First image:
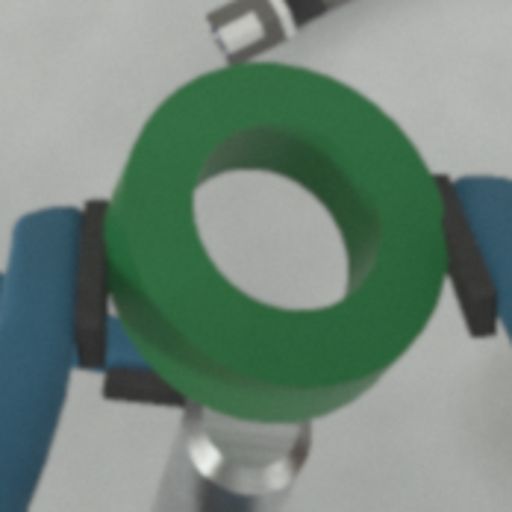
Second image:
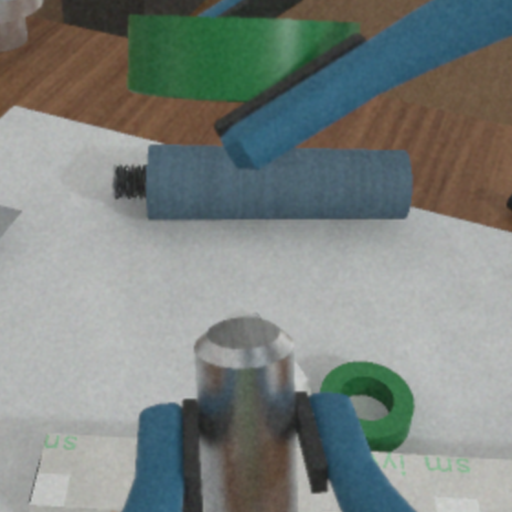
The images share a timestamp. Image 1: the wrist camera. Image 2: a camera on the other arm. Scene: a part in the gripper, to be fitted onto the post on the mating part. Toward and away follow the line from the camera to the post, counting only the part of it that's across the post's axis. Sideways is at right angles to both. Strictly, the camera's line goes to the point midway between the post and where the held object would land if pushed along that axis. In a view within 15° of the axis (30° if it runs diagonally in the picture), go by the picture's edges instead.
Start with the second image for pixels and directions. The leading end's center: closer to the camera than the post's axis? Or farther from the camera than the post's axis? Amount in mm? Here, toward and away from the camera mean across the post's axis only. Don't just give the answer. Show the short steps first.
The second image: leading end at [241, 93], post at [243, 332]
The first image: leading end at [259, 256], post at [250, 418]
Let g be the gap along the axis, d the offset away from the second image's camera, and s the offset to the right in the second image
s ≈ 1.2 mm
In the second image it looks 32.2 mm out along the axis: 0.9 g + 0.43 d = 32.2
In the first image it looks -5.1 mm across the axis (right is positive): 0.96 d + 0.29 s = -5.1
Solving: g = 38.5 mm, d = -5.7 mm
Answer: closer, 5.7 mm
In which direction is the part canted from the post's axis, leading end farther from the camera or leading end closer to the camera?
closer
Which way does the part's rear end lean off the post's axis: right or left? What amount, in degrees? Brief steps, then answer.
Leading end at [241, 93]
10 mm back along its center line: [244, 19]
If it were straight, that would be at [238, 19]
The difference has a component of 5.8 px right
At about 7.4 px/mm, that's 5.8 / 7.4 = 0.8 mm
Its rear end leans asin(0.8 / 10) = 5° that way, so its leading end points left
Answer: right, 5°
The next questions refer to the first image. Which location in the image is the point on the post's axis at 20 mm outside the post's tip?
[282, 340]
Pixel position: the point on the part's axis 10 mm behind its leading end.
[288, 212]
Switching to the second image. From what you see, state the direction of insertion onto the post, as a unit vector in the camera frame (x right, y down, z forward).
[0.05, 0.97, 0.23]
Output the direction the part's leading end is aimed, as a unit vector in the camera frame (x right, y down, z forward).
[-0.03, 0.99, 0.14]
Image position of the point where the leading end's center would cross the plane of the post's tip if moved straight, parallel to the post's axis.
[251, 349]
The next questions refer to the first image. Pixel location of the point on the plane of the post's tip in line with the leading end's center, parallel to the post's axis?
[201, 420]
